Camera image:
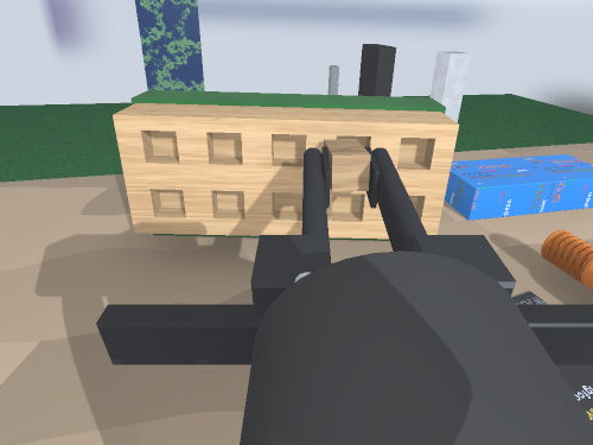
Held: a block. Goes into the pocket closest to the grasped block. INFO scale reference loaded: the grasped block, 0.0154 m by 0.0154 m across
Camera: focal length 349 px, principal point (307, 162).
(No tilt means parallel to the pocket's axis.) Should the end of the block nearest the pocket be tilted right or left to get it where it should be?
right

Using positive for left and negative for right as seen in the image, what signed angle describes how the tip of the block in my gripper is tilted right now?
6°

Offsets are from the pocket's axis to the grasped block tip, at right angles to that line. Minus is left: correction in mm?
6.3 mm

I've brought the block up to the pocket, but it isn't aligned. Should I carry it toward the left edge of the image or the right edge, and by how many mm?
The right edge, 6.3 mm

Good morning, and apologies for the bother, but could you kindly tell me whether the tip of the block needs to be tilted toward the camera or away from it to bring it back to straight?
Toward

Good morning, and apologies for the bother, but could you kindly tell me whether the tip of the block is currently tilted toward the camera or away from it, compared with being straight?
Away
